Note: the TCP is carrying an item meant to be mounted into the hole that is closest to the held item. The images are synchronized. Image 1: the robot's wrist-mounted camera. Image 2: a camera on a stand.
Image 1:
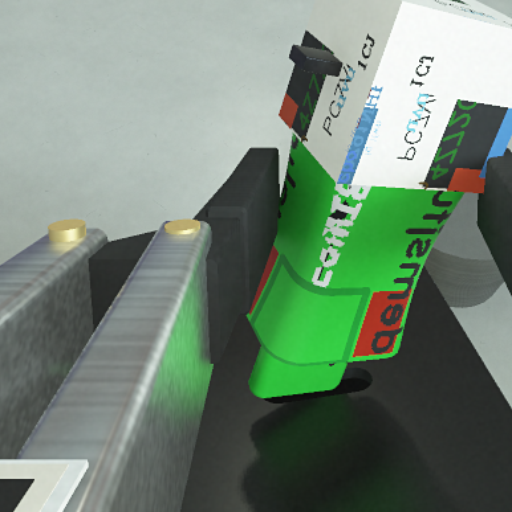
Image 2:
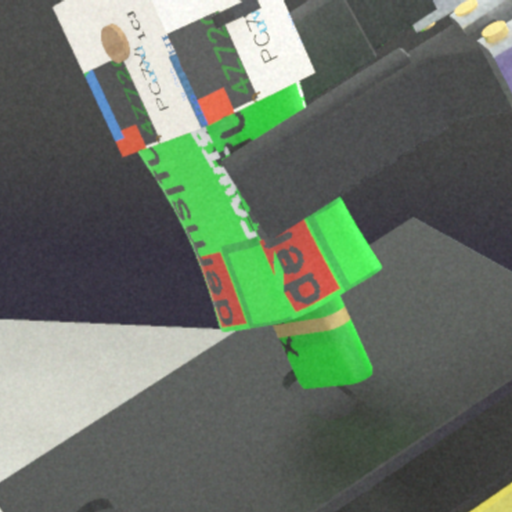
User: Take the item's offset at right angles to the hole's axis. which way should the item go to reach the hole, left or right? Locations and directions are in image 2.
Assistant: left
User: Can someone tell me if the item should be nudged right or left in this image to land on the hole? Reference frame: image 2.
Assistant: It should be nudged left.
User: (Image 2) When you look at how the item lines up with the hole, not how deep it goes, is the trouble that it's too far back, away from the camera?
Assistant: No
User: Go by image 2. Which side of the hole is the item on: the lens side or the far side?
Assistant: the lens side
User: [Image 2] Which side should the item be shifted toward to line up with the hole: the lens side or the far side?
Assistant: the far side
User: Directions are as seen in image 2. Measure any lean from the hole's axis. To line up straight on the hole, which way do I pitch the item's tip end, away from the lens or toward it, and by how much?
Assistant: Away from the lens, 20°
